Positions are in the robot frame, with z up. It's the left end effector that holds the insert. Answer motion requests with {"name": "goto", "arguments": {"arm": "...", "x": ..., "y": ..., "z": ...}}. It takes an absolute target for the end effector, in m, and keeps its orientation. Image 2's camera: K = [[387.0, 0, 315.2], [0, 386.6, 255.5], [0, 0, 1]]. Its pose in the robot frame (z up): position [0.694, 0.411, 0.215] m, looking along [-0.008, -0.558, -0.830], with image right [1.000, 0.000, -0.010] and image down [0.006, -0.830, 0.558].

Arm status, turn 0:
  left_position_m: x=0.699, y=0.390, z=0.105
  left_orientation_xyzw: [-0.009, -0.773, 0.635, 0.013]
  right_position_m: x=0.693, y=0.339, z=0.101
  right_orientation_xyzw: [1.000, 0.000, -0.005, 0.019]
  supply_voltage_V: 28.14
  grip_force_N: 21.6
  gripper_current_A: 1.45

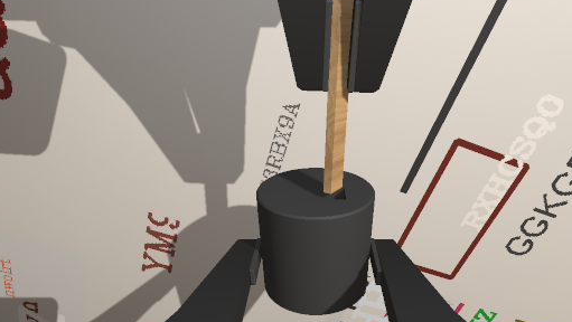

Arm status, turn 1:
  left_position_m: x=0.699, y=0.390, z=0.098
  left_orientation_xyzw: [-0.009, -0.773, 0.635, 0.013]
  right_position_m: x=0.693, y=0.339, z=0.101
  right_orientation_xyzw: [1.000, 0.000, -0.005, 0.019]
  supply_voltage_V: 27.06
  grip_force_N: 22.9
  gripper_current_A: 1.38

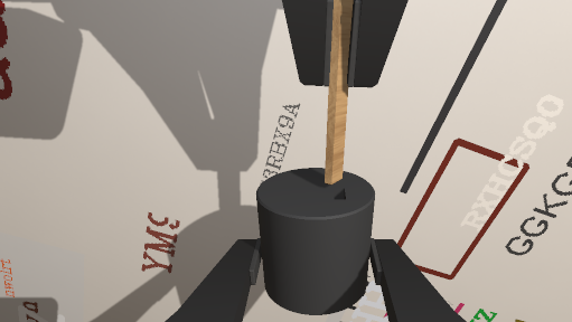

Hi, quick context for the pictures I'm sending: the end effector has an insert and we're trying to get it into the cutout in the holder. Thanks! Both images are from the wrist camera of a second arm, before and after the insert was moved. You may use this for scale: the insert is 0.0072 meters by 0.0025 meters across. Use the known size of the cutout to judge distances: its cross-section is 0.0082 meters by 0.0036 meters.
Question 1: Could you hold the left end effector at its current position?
{"name": "goto", "arguments": {"arm": "left", "x": 0.699, "y": 0.390, "z": 0.098}}
